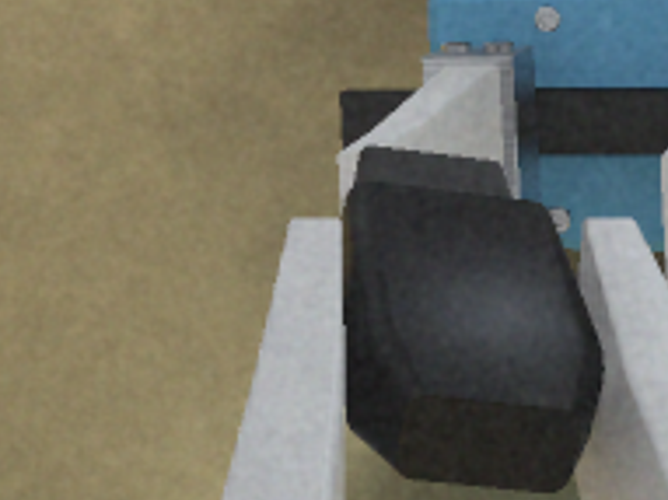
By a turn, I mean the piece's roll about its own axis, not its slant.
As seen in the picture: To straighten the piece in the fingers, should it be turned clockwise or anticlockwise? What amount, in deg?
Anticlockwise, 9°
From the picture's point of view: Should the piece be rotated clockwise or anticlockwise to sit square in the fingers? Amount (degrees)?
Anticlockwise, 9°
